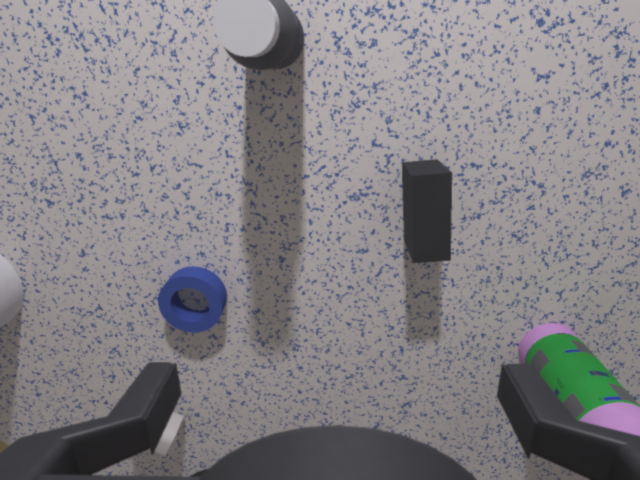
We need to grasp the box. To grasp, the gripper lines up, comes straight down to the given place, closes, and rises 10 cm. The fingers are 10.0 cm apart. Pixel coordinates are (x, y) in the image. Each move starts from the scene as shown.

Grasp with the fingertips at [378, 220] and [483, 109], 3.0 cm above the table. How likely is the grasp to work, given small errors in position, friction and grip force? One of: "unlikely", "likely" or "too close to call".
unlikely

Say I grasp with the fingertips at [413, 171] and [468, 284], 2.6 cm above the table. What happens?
A finger hits the box on the way in.

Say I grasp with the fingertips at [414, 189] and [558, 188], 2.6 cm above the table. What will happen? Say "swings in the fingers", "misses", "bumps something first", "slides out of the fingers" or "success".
bumps something first

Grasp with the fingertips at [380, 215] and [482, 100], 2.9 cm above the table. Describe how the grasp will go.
It slips out as the fingers close.

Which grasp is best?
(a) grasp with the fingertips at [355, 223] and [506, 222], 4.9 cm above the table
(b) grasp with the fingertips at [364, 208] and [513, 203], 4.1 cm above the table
(b)

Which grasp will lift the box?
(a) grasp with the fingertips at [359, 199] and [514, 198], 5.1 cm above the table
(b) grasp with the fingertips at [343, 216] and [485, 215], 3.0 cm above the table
(b)
